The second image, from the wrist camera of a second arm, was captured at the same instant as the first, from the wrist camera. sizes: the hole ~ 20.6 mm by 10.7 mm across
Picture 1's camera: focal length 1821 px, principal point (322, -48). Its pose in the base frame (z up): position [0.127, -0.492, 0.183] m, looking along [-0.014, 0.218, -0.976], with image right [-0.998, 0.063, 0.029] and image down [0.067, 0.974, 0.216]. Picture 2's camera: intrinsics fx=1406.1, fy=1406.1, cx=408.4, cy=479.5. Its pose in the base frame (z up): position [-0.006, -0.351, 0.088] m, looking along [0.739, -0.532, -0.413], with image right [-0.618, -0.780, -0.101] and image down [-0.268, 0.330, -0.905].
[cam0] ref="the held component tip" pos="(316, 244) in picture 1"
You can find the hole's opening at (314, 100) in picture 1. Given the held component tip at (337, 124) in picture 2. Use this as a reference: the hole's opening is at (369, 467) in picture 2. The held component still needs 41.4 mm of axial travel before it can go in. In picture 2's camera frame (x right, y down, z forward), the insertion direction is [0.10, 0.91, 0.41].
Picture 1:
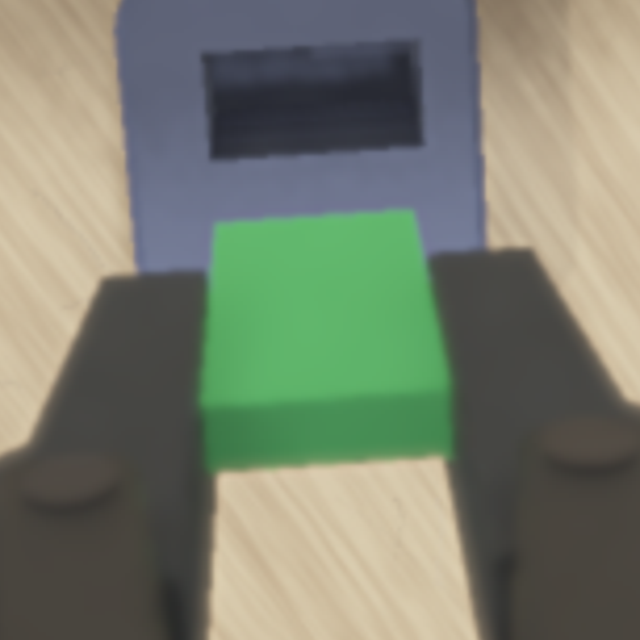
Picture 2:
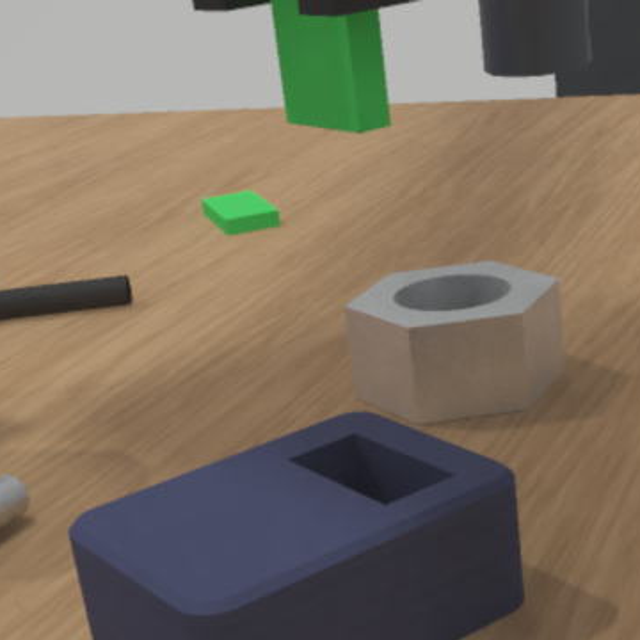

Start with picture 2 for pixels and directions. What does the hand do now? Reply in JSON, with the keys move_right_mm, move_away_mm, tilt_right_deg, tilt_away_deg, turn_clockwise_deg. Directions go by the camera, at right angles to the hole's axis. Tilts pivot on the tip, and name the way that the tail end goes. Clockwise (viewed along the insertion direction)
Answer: {"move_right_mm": -1.2, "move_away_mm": -1.8, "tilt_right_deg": 0, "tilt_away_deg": 0, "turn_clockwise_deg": 0}
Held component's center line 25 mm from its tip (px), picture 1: (326, 404)
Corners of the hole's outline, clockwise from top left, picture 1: (201, 53), (419, 38), (425, 147), (209, 161)
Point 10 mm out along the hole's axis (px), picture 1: (317, 133)
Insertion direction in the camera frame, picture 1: [-0.03, -0.22, 0.98]
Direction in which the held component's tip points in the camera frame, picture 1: [-0.03, -0.22, 0.98]
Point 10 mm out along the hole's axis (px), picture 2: (359, 391)
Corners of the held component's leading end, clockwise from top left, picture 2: (287, 123), (317, 116), (391, 126), (359, 133)
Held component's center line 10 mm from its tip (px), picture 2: (326, 32)
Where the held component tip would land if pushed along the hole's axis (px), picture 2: (378, 460)
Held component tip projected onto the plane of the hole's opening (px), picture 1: (305, 80)
